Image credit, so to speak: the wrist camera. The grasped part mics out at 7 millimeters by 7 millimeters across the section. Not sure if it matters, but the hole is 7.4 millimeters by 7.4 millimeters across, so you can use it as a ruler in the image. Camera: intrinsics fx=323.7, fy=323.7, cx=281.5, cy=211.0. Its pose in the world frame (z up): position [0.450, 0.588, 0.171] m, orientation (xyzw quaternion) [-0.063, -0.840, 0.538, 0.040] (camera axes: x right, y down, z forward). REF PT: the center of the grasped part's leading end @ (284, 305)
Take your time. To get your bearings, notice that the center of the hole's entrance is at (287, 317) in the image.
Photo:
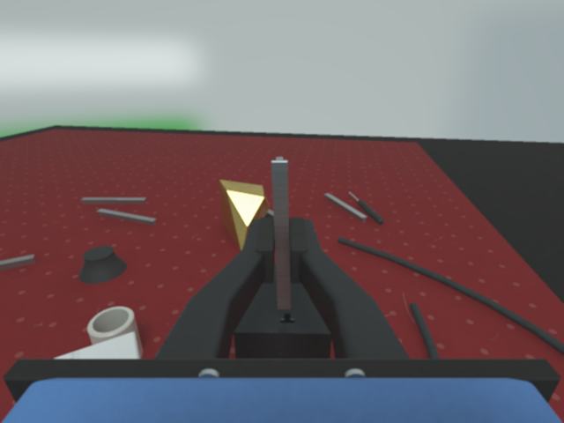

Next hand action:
Move the grasped part 2 mm right. Then slide it straight in.

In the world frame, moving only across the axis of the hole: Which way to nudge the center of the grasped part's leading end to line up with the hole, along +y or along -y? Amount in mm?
0 mm

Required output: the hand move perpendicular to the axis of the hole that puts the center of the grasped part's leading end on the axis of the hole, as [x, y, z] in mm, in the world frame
[-1.8, 0.3, 0.0]

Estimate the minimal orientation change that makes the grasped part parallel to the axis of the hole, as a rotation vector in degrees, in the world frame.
[1, -2, 0]

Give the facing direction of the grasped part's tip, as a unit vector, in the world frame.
[-0.03, -0.01, -1.00]

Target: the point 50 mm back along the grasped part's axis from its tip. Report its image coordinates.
(281, 225)

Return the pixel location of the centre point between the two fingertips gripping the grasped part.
(281, 232)

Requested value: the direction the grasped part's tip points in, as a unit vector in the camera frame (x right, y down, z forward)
[0.03, 0.90, 0.43]

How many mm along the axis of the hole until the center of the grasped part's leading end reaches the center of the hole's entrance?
9 mm

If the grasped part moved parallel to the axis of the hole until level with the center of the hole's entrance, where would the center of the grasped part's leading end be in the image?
(284, 317)
